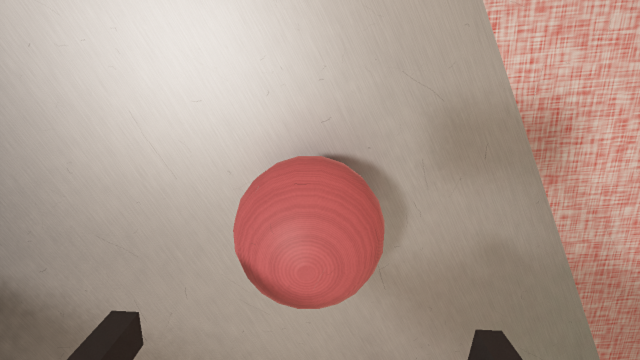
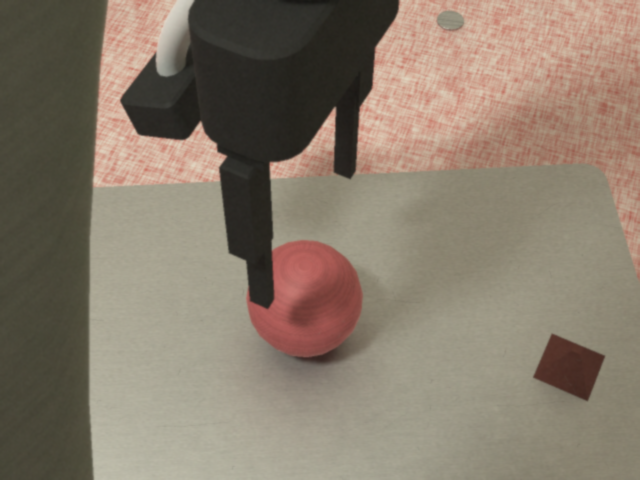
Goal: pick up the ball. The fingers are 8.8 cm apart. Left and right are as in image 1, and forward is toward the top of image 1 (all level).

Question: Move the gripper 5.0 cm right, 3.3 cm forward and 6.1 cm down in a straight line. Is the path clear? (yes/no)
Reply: no
